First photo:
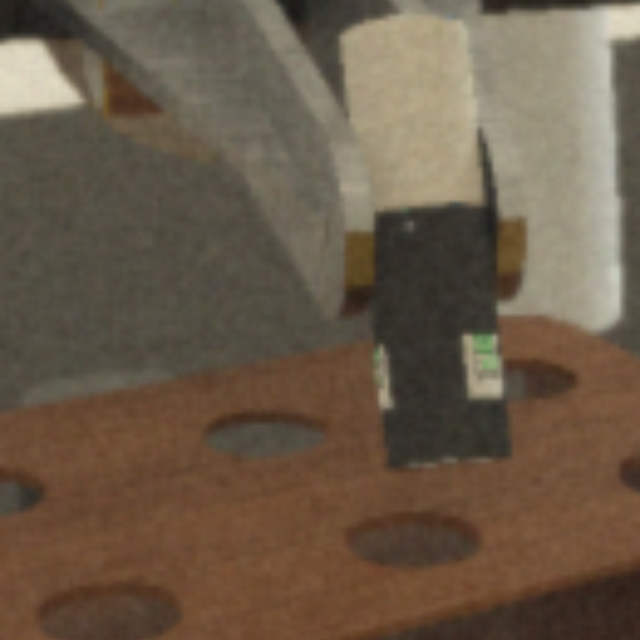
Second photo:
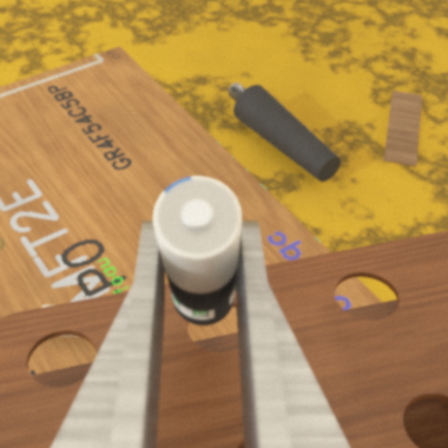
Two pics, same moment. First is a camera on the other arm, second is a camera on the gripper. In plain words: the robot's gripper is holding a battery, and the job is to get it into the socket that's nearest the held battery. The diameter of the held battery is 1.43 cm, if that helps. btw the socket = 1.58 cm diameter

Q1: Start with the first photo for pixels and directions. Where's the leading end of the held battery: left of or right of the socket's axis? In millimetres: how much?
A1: right, 4 mm
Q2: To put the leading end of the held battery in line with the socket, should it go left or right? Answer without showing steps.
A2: left
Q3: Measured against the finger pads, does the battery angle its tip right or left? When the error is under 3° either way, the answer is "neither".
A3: neither
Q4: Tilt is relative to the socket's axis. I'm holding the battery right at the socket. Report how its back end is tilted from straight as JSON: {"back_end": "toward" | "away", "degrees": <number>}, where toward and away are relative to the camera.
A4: {"back_end": "away", "degrees": 26}
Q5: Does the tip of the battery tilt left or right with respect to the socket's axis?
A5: right
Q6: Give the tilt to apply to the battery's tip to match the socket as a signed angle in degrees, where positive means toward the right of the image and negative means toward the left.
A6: -6°
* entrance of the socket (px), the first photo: (414, 539)
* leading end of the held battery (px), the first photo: (450, 465)
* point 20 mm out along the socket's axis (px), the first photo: (412, 376)
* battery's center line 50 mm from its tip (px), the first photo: (402, 29)
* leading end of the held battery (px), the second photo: (203, 295)
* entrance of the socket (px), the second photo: (220, 325)
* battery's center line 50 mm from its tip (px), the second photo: (197, 215)
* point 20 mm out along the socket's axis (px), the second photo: (222, 267)
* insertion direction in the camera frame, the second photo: [0.00, 0.72, 0.70]
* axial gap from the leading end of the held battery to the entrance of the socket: 9 mm
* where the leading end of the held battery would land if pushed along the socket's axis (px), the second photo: (203, 321)
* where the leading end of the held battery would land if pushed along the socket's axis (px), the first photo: (450, 539)
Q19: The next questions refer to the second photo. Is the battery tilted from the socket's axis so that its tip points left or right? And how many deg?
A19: right, 1°
